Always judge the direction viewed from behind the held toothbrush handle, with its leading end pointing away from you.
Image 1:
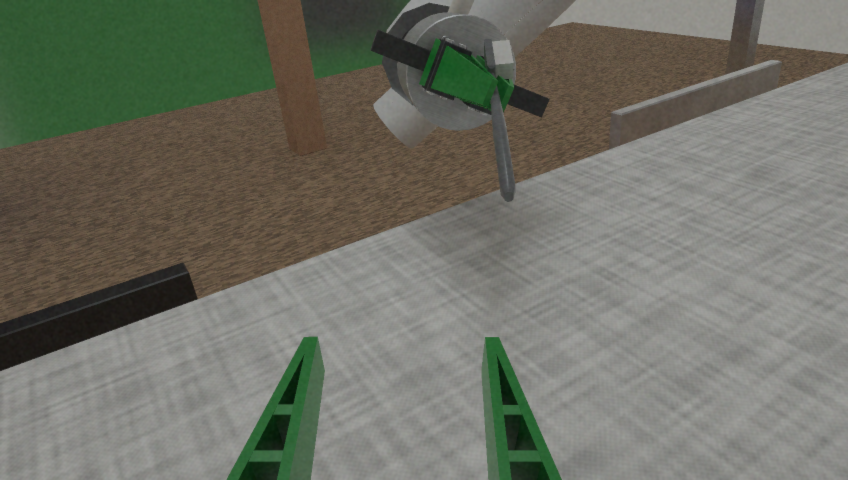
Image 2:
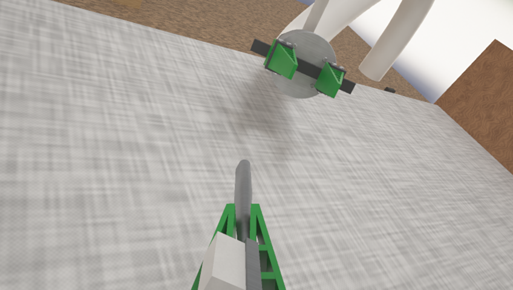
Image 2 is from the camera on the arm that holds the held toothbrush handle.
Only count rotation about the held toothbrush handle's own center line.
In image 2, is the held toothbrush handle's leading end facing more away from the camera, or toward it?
away
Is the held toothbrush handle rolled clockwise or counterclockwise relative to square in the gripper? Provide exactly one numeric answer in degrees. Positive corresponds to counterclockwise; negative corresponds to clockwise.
-28
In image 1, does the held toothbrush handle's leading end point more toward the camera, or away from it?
toward
